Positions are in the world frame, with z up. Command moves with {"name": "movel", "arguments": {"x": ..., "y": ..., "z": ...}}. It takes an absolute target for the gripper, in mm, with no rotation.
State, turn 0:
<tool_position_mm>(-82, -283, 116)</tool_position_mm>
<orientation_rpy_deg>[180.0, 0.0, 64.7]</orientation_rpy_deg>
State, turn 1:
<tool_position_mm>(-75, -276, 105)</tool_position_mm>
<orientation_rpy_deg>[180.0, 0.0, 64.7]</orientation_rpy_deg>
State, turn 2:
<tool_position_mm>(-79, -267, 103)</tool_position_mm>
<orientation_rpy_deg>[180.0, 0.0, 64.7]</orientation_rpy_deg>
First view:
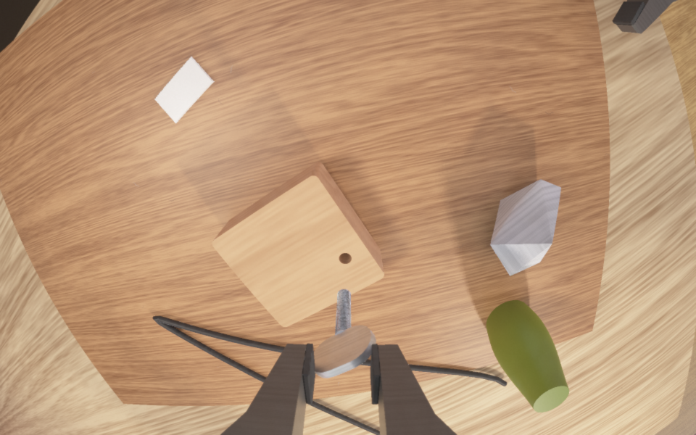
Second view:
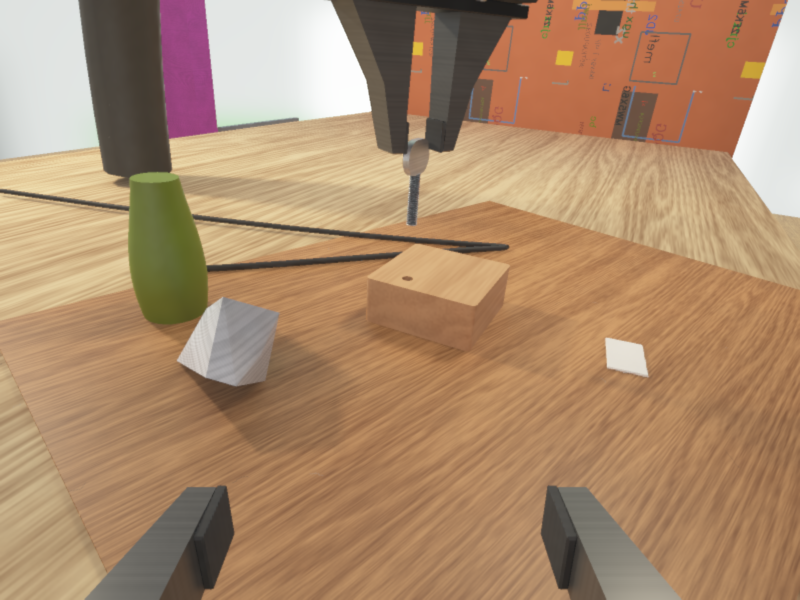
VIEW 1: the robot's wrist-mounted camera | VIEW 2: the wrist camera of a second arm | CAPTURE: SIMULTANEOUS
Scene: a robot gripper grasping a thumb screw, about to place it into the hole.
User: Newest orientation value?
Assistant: [180.0, 0.0, 64.7]
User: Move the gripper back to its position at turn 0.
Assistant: {"name": "movel", "arguments": {"x": -82, "y": -283, "z": 116}}
